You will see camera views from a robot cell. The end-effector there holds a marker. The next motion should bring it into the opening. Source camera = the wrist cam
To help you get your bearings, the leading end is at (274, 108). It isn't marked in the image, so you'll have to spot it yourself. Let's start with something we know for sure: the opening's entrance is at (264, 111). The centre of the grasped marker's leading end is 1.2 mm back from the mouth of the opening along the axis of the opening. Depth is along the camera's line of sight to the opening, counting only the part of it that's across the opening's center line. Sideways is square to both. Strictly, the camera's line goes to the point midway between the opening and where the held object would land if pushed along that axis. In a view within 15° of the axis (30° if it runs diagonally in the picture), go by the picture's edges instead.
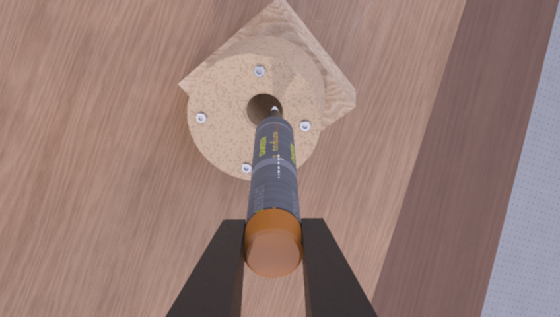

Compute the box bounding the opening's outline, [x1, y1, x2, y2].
[245, 94, 282, 129]
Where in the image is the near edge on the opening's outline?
(271, 95)
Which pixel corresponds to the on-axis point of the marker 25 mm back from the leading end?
(274, 126)
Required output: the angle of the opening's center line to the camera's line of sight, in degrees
22
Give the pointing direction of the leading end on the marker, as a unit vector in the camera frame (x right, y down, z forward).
[-0.02, -0.42, 0.91]
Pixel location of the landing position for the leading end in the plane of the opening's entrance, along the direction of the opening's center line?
(275, 107)
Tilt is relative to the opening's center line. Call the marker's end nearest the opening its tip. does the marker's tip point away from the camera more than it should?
yes
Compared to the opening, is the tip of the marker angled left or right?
Left.
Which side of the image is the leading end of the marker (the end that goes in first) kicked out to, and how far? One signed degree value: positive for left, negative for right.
7°
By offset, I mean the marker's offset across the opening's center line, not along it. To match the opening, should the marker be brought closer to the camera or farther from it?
Farther
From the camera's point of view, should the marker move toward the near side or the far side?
Toward the far side.
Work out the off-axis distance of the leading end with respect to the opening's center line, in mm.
6
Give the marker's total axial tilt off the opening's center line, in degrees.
8
